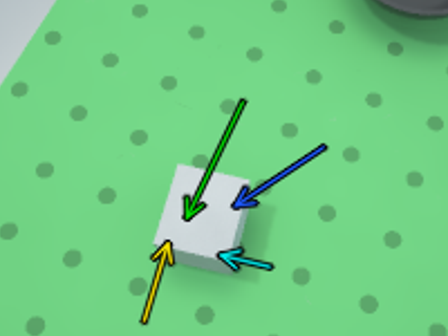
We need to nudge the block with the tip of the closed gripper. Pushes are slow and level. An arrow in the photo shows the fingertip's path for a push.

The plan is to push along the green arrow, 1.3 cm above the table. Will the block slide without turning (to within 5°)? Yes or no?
No
